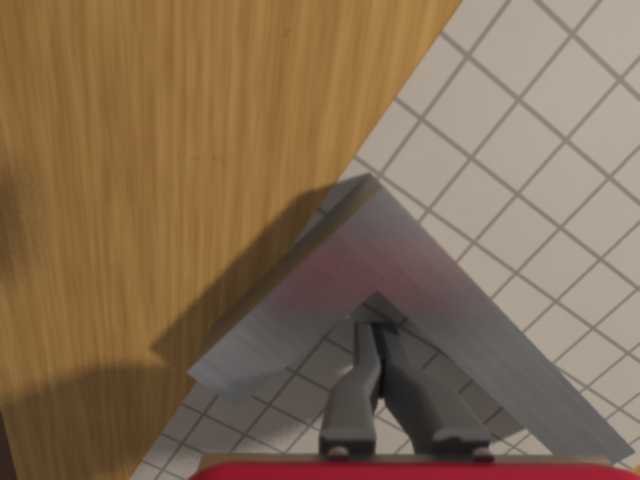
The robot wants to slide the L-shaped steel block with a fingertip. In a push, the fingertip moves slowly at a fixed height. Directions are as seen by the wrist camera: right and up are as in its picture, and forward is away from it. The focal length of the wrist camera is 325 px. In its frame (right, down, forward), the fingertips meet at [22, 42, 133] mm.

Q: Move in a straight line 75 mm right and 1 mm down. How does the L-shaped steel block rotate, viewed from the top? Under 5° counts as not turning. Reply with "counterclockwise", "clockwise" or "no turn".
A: counterclockwise
